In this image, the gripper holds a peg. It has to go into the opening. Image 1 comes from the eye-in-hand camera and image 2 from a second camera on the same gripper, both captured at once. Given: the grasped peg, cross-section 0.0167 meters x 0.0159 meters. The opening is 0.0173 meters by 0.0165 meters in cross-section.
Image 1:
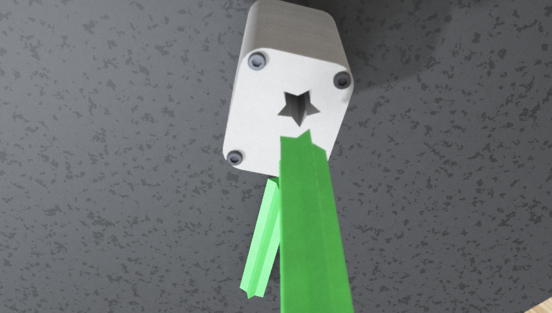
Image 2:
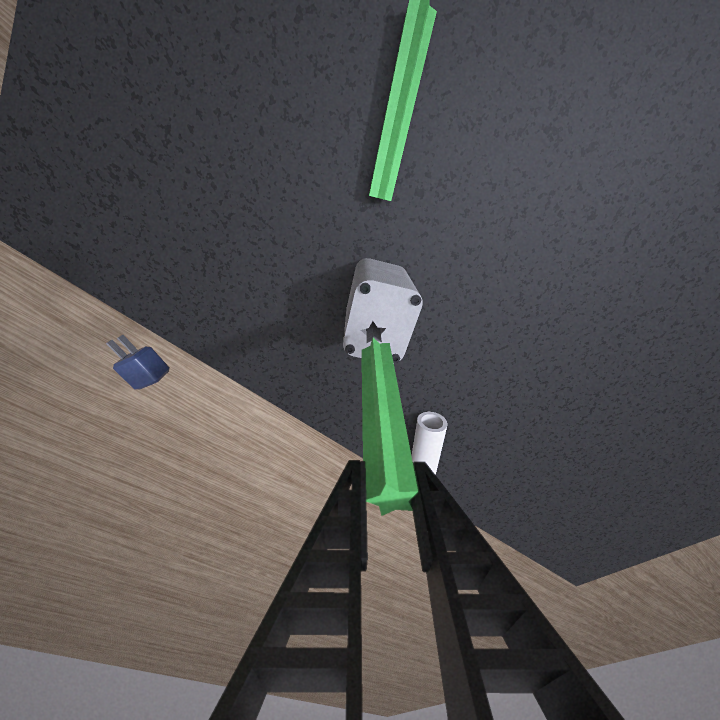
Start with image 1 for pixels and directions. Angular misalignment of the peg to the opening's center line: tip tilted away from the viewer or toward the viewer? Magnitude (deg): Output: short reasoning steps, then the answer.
If it were straight, the peg would be seen about 32° from end-on
It's seen about 31° from end-on
Its back end leans 32 - 31 = 1° toward the viewer, so its tip points away from the viewer
Answer: 1 deg away

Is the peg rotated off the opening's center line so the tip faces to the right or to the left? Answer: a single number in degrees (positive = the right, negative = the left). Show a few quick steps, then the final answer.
Tip at (300, 149)
50 mm back along its center line: (309, 251)
If it were straight, that would be at (308, 254)
The difference has a component of 1.0 px to the right
At about 3.94 px/mm, that's 1.0 / 3.94 = 0.3 mm
Its back end leans asin(0.3 / 50) = 0° that way
Answer: 0

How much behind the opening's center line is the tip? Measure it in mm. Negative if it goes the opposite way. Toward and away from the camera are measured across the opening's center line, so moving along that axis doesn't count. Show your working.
Image 1: tip at (300, 149), opening at (298, 107)
Image 2: tip at (376, 350), opening at (373, 333)
Let g be the gap along the axis, d the offset away from image 1's camera, and s the offset to the right in image 1
s ≈ -0.6 mm
In image 1 it looks 14.3 mm out along the axis: 0.46 g + 0.89 d = 14.3
In image 2 it looks 10.0 mm out along the axis: 0.43 g - 0.9 d - 0.02 s = 10.0
Solving: g = 27.3 mm, d = 2.0 mm
Answer: 2.0

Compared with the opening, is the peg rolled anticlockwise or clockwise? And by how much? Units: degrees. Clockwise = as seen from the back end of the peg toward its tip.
11 deg anticlockwise
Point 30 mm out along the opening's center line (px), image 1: (301, 149)
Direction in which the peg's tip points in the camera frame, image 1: [0.00, -0.53, 0.85]
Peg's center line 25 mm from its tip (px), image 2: (379, 375)
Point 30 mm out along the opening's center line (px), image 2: (376, 355)
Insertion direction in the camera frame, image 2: [-0.01, -0.51, 0.86]
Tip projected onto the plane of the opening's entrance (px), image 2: (374, 330)
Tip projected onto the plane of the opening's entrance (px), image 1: (297, 111)
